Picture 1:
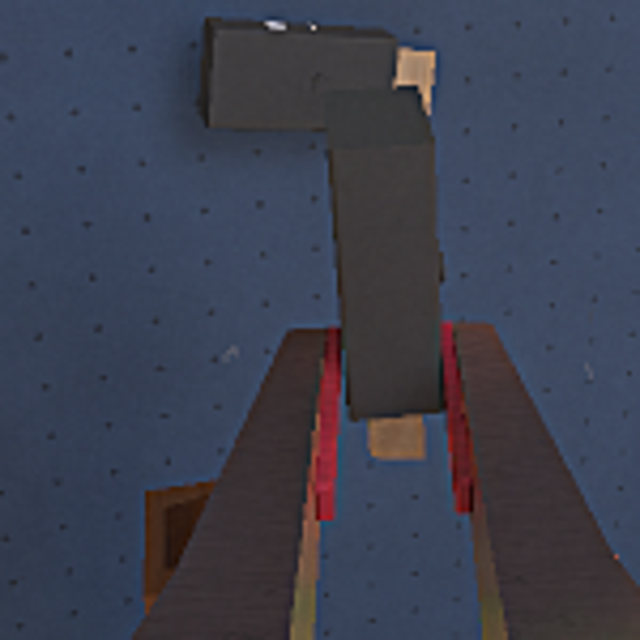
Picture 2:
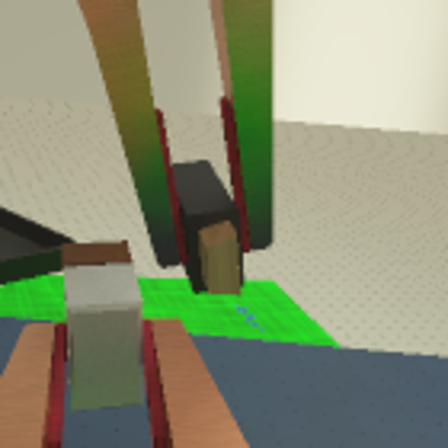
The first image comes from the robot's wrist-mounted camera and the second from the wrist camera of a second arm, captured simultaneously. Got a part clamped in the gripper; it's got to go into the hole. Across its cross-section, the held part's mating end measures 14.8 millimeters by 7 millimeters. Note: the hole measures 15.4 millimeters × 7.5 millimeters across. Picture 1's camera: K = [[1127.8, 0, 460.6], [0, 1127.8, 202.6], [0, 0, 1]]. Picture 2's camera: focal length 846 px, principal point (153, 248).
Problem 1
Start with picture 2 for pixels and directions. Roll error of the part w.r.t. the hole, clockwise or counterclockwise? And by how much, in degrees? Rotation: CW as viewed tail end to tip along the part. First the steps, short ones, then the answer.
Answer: Across its tip, its midline runs from (208, 271) to (239, 266)
Matched to the hole, that would run from (208, 269) to (239, 267)
So it's rolled about 6° clockwise
So: Clockwise, 6 deg
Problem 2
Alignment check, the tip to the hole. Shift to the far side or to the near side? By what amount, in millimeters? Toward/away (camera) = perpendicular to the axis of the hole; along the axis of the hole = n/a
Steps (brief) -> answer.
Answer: Picture 2: tip at (223, 268), hole at (96, 289)
Picture 1: tip at (393, 429), hole at (193, 532)
Let g be the gap along the axis, d the offset away from picture 2's camera, and s the offset to the right in picture 2
s ≈ 26.6 mm
In picture 2 it looks 0.5 mm out along the axis: 0.44 g - 0.88 d + 0.16 s = 0.5
In picture 1 it looks 7.5 mm out along the axis: 0.76 g + 0.61 d - 0.22 s = 7.5
Solving: g = 10.1 mm, d = 9.3 mm
So: Near side, 9.3 mm
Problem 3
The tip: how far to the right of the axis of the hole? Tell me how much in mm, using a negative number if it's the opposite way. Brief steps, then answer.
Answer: Tip at (223, 268), hole at (96, 289)
Gap along the axis ≈ 10.3 mm
Pushed straight in, it lands at (233, 289)
Its miss has a component of 131.2 px right
Scale that way ≈ 4.93 px/mm
Offset = 131.2 / 4.93 = 26.6 mm
So: 26.6
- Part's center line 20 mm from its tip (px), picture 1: (386, 303)
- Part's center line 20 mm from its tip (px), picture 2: (207, 233)
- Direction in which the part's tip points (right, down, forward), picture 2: [0.12, 0.39, -0.91]
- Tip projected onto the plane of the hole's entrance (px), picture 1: (397, 488)
